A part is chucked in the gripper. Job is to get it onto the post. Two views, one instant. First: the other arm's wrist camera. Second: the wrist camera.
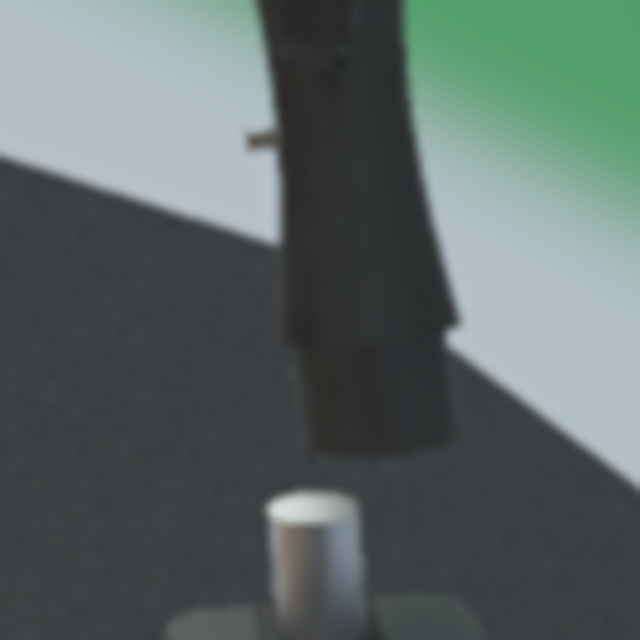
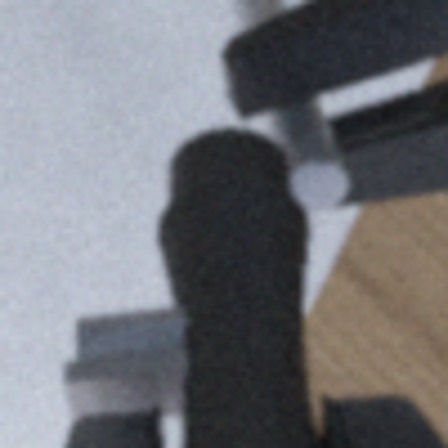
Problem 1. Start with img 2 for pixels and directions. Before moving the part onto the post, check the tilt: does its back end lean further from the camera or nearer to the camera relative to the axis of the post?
further

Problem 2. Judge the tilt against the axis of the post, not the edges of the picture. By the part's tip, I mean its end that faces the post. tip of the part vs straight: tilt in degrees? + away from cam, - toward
-2°

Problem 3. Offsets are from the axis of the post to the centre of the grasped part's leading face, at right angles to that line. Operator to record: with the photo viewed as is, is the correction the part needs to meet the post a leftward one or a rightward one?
Rightward

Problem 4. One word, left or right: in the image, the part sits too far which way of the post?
left

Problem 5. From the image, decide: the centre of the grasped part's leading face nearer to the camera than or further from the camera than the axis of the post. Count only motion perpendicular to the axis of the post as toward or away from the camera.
nearer

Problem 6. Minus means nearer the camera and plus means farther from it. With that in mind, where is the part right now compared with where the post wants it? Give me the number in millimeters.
-6.5 mm

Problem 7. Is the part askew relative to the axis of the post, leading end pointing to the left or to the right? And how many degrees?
right, 7°

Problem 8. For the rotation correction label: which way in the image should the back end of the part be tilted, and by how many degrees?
Right, 7°

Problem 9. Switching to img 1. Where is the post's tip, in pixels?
(313, 507)

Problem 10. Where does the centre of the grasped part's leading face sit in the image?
(380, 443)

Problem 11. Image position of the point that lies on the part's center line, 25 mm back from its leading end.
(343, 115)

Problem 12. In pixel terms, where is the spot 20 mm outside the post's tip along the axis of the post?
(296, 233)

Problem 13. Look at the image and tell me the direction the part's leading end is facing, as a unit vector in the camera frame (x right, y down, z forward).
[0.11, 0.99, 0.00]

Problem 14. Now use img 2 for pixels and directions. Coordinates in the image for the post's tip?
(316, 188)

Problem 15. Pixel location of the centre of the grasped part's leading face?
(228, 171)

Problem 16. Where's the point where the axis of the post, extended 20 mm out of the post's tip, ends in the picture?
(360, 327)

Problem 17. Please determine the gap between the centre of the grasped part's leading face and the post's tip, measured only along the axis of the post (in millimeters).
1.9 mm

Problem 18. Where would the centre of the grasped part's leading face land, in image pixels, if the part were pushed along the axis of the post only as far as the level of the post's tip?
(225, 159)

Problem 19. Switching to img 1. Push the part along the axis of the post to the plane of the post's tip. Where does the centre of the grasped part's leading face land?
(382, 468)
